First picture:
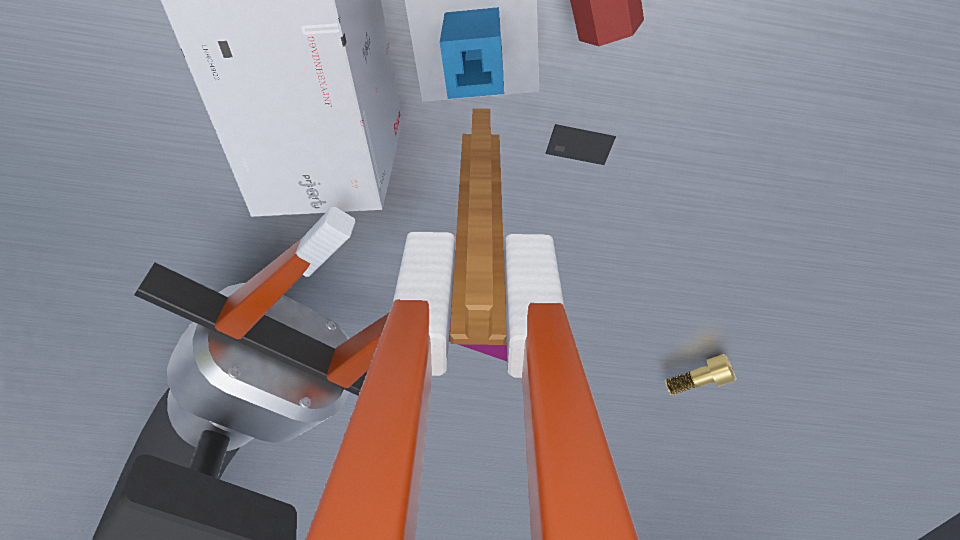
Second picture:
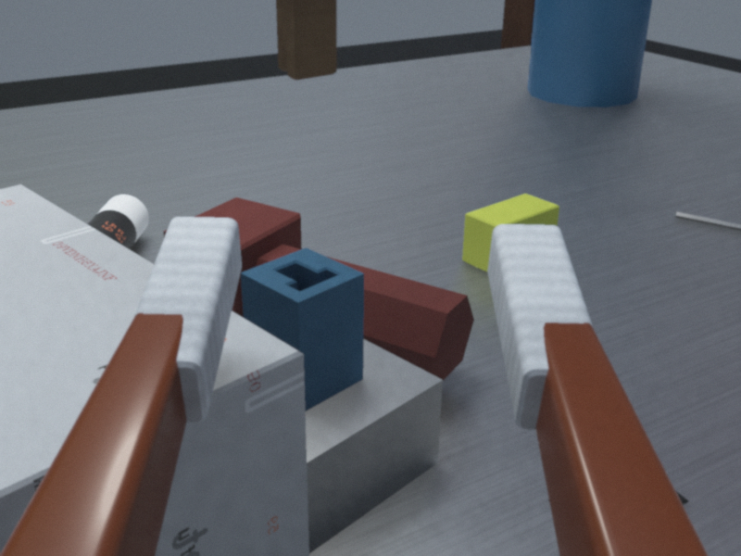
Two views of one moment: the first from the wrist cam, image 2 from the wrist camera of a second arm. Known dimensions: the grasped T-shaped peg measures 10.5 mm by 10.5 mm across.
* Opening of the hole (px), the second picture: (302, 273)
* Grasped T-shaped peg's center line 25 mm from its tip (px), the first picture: (480, 173)
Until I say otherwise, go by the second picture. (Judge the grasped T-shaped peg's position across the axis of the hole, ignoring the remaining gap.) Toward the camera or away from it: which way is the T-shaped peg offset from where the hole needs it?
Away
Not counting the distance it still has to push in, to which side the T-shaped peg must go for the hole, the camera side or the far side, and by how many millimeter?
To the camera side, 4.1 mm.
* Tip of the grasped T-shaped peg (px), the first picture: (481, 124)
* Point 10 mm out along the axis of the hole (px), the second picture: (301, 233)
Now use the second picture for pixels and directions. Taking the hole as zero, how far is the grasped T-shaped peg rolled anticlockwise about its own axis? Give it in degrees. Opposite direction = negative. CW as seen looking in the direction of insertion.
-7
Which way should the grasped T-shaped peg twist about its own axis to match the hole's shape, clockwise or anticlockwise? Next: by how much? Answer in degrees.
7 deg anticlockwise
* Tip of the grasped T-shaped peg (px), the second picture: (301, 73)
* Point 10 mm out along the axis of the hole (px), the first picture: (472, 81)
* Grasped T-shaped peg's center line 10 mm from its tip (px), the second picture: (300, 24)
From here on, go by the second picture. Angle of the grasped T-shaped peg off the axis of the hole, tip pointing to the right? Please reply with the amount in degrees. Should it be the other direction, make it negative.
0
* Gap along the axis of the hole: 4.48 cm
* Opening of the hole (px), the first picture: (472, 68)
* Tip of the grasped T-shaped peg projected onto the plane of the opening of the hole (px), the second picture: (306, 265)
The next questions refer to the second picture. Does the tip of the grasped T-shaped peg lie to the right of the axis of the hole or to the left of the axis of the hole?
Right
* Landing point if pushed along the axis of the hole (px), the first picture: (482, 60)
